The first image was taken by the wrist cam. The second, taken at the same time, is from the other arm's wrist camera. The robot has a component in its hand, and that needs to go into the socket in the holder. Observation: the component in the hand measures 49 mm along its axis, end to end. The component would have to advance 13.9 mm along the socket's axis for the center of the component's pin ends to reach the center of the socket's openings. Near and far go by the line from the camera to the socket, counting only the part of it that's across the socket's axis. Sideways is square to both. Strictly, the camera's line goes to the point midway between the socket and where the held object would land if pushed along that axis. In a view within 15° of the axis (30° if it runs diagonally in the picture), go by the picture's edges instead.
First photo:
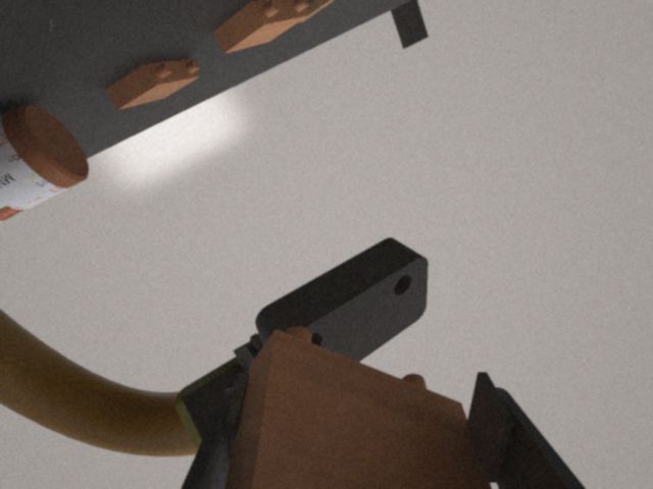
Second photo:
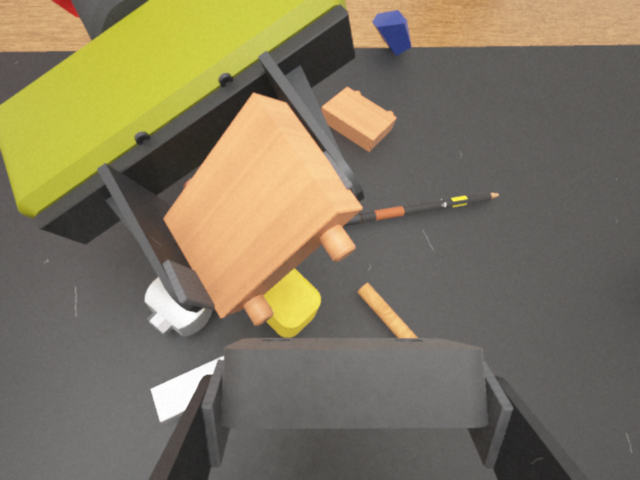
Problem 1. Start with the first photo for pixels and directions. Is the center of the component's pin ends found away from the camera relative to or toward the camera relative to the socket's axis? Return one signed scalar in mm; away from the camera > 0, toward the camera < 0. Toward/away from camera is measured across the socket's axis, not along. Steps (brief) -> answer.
The first photo: leading end at x=357, y=358, socket at x=359, y=312
The second photo: leading end at x=301, y=290, socket at x=342, y=340
Let g be the gap along the axis, d the offset away from the first photo's camera, and s the offset downward in the first photo
s ≈ 10.2 mm
In the first photo it looks 7.7 mm out along the axis: 0.83 g + 0.56 d - 0.03 s = 7.7
In the second photo it looks 13.9 mm out along the axis: 1.0 g - 0.07 d - 0.04 s = 13.9
Solving: g = 13.9 mm, d = -6.3 mm
Answer: -6.3
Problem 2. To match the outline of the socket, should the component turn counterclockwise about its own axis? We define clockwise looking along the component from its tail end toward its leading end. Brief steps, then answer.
Across its leading end, its midline runs from x=286, y=329 to x=421, y=383
Matched to the socket, that would run from x=279, y=367 to x=438, y=349
So it's rolled about 39° clockwise
Answer: Yes
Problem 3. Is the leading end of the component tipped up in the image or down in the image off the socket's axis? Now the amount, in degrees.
Up, 28°
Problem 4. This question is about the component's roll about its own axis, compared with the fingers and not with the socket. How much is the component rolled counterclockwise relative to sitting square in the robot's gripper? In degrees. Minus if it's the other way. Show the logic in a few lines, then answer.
Across its leading end, its midline runs from x=286, y=329 to x=421, y=383
Square in the fingers, that would run from x=277, y=358 to x=437, y=358
So it's rolled about 30° clockwise
Answer: -30
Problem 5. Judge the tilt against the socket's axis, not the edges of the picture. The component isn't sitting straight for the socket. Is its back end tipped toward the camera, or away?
Toward
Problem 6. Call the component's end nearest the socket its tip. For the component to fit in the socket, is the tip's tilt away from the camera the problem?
Yes
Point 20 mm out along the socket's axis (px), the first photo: x=404, y=352
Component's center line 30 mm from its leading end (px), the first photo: x=369, y=472
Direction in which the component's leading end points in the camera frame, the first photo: [-0.01, -0.53, 0.85]
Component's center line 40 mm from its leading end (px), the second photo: x=234, y=185
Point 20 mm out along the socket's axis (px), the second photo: x=342, y=270
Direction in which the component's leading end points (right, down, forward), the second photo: [0.55, 0.81, -0.21]
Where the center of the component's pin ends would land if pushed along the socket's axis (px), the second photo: x=301, y=339
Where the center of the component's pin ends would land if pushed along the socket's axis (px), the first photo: x=329, y=329
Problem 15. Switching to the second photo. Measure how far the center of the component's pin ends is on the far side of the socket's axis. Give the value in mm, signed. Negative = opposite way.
1.1
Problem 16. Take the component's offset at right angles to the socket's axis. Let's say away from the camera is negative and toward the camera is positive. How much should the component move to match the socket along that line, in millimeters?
+1.1 mm
